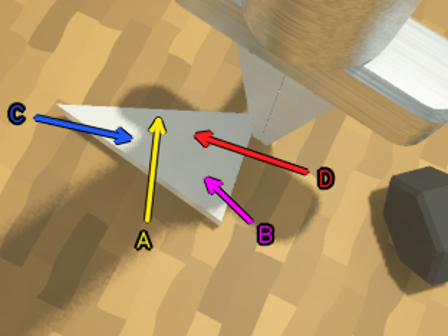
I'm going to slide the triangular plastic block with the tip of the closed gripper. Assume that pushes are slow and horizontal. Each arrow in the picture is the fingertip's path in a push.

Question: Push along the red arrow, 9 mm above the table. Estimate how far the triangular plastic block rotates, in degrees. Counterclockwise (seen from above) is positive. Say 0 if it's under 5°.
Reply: 12
